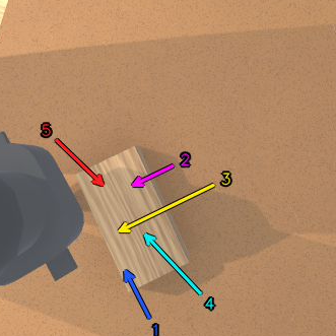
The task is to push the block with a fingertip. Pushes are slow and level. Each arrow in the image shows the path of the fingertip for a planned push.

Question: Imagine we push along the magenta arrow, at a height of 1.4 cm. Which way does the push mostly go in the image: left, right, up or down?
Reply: left

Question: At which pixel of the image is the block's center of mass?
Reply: (133, 215)

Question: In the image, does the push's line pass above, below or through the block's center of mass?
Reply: Above it

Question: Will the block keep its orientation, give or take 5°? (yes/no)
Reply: no
